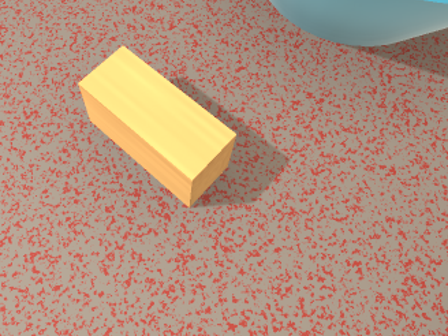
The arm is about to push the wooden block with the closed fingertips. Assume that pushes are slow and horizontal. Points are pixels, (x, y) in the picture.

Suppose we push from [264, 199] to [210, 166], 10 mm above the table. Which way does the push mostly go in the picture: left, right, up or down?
left

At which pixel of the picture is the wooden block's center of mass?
[156, 126]

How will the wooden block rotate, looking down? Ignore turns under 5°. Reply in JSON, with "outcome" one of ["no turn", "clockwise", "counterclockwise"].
{"outcome": "no turn"}
